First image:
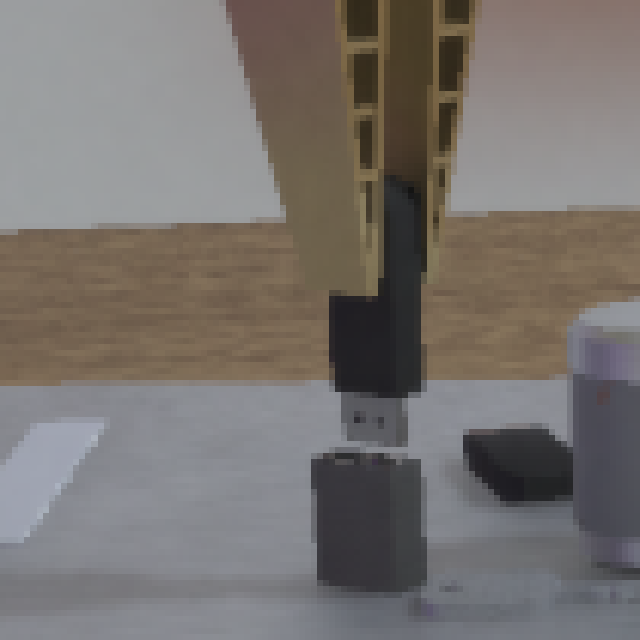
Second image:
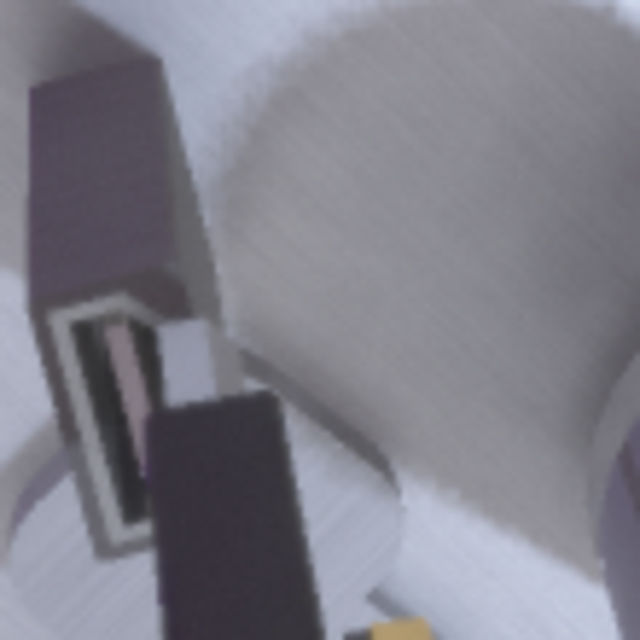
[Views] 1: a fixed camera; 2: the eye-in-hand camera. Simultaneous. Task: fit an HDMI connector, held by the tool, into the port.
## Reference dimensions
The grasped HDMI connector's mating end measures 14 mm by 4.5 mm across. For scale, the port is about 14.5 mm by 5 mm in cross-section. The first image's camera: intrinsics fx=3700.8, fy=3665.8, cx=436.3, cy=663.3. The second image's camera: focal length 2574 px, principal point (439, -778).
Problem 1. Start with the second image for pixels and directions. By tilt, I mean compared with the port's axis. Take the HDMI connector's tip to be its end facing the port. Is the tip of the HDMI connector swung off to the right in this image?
No.
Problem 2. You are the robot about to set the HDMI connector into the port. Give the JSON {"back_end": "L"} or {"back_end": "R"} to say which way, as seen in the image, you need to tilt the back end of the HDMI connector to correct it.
{"back_end": "L"}
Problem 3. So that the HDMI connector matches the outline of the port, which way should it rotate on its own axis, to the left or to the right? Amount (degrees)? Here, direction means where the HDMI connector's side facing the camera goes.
8 degrees left
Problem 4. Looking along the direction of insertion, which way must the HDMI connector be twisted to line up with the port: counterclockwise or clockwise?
counterclockwise
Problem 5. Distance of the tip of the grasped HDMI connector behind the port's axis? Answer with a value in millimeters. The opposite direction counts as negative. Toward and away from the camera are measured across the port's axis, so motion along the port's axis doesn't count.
-0.6
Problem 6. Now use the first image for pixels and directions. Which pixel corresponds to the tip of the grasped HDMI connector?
(379, 441)
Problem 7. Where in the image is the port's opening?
(365, 458)
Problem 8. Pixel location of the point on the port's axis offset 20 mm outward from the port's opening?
(359, 348)
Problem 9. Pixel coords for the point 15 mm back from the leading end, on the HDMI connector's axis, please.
(376, 358)
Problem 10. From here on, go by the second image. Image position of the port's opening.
(137, 414)
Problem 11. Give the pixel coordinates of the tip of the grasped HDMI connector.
(205, 422)
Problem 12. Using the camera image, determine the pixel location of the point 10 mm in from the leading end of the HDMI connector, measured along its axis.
(223, 541)
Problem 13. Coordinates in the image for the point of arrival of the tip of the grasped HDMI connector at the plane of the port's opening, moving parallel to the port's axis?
(203, 395)
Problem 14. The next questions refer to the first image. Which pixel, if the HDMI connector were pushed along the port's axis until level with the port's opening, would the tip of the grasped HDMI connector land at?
(379, 454)
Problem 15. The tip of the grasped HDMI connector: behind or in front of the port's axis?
Behind
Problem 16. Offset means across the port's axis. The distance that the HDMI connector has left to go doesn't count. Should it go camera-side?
Yes.
